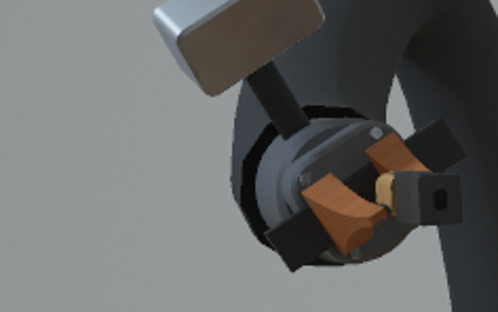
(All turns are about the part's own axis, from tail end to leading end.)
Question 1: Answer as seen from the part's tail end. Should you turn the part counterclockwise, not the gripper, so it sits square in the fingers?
No

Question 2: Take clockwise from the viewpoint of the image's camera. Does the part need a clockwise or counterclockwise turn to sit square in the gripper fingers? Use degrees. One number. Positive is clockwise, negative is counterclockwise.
-30

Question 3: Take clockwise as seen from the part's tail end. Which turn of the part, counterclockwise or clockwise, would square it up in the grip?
Clockwise

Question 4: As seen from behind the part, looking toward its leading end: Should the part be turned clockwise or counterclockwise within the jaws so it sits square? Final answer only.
Clockwise
